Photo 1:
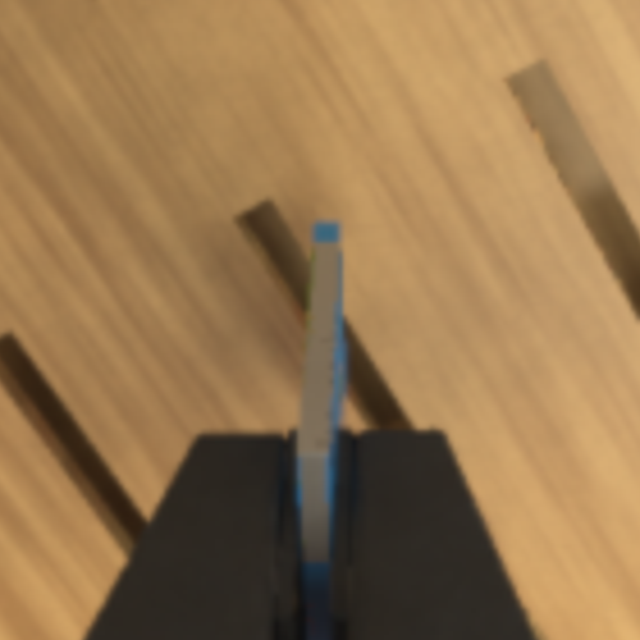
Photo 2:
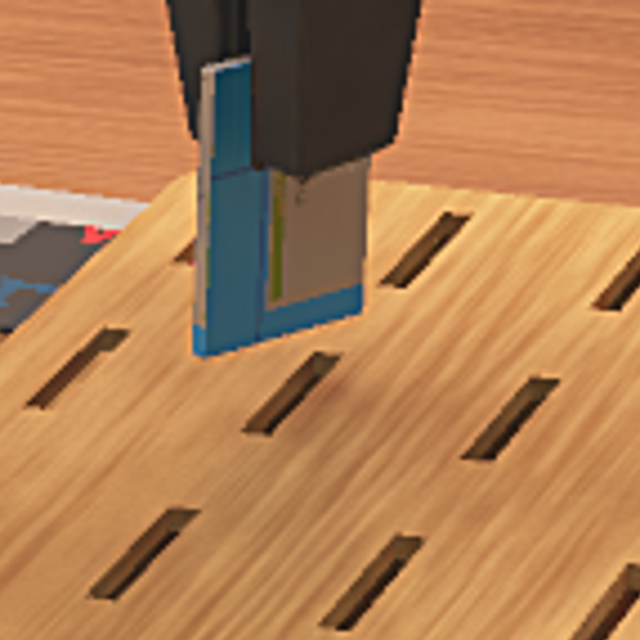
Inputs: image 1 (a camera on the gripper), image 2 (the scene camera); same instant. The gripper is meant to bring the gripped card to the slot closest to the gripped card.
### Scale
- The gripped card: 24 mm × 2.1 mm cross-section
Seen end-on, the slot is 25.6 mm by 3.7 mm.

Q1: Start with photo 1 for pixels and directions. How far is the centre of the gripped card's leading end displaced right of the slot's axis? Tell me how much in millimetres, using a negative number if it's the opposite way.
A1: 1
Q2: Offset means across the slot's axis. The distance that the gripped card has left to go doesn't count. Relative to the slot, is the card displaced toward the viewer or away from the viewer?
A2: Toward the viewer
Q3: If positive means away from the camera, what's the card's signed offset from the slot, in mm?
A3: -2 mm
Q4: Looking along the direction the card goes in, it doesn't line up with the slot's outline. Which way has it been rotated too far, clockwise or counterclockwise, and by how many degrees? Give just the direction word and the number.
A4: clockwise 28
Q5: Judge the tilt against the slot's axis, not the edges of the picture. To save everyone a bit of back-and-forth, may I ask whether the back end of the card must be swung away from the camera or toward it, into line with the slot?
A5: Toward
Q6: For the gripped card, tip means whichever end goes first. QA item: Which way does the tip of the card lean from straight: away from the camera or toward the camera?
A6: The tip leans 3° toward the camera.
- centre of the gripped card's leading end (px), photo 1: (331, 350)
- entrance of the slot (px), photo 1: (326, 326)
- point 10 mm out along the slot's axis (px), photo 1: (323, 384)
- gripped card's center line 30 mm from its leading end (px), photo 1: (319, 588)
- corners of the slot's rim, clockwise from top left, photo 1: (231, 217), (270, 197), (415, 429), (378, 446)
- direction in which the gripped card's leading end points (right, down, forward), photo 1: [-0.01, -0.42, 0.91]
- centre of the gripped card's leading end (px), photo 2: (278, 334)
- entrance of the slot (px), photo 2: (292, 393)
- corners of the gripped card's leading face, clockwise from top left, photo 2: (191, 355), (350, 309), (363, 314), (204, 360)
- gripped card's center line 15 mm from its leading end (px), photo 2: (283, 202)
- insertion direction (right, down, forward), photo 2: [0.04, 0.83, 0.55]
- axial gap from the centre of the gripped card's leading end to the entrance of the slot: 7 mm
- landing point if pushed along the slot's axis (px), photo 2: (278, 395)
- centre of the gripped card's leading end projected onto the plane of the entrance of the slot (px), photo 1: (333, 310)
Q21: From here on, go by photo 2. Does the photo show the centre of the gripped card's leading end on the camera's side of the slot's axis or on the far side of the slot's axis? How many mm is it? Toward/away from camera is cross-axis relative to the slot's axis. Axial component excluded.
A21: camera's side, 1 mm
